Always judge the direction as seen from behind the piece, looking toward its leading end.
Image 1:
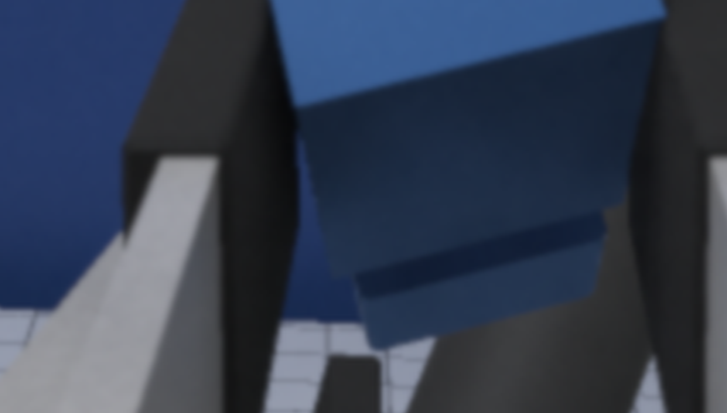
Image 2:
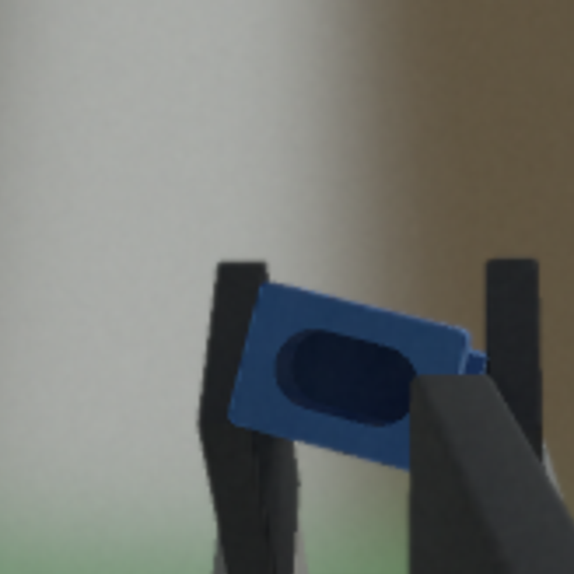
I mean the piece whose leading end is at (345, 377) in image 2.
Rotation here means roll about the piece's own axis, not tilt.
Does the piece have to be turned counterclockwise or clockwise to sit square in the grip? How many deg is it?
Clockwise, 14°
